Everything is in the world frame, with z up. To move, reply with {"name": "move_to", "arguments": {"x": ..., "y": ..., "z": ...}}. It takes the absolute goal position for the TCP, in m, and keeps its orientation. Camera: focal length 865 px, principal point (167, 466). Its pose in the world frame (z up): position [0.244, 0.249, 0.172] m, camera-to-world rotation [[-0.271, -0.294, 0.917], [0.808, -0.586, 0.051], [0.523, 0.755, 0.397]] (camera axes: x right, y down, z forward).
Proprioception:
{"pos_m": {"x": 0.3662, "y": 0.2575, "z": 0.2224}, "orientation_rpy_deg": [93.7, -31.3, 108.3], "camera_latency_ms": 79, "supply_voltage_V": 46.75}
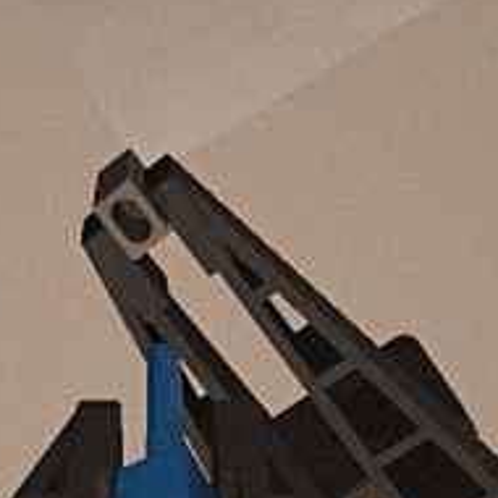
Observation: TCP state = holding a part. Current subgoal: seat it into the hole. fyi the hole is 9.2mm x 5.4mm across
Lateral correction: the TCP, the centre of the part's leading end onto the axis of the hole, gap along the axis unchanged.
{"name": "move_to", "arguments": {"x": 0.3632, "y": 0.2626, "z": 0.2024}}
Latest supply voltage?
46.75 V
